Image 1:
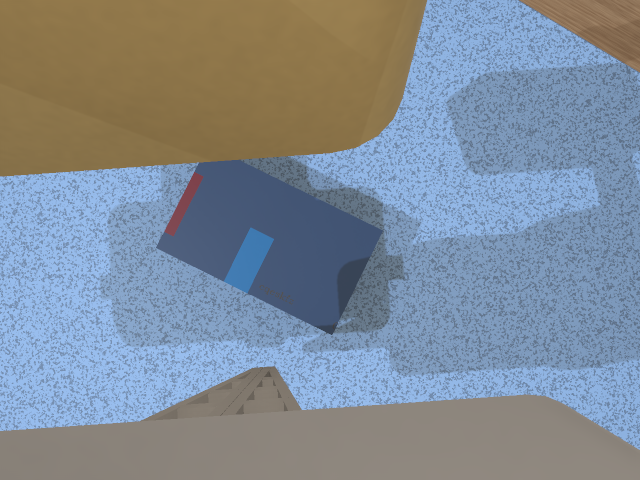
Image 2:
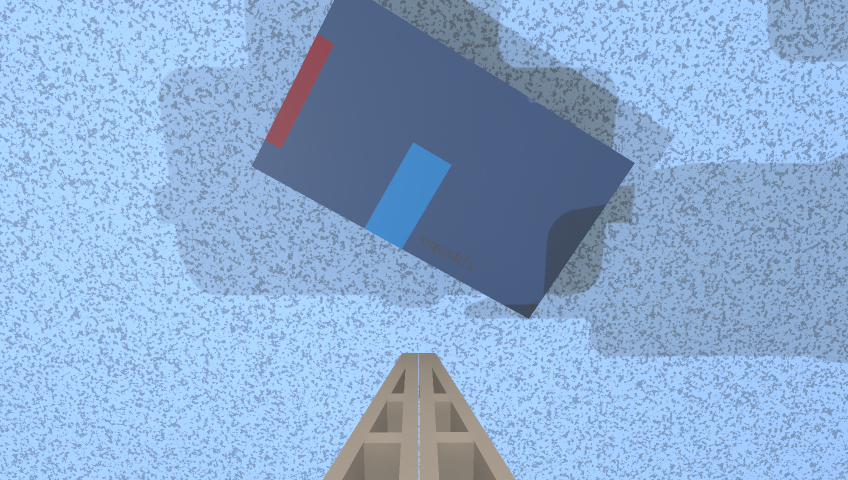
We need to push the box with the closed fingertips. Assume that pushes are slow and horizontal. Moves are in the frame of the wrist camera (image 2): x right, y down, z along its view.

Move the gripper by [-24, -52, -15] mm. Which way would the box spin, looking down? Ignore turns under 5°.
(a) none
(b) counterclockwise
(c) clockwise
c

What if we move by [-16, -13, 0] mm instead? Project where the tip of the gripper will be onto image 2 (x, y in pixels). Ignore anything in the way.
[361, 314]
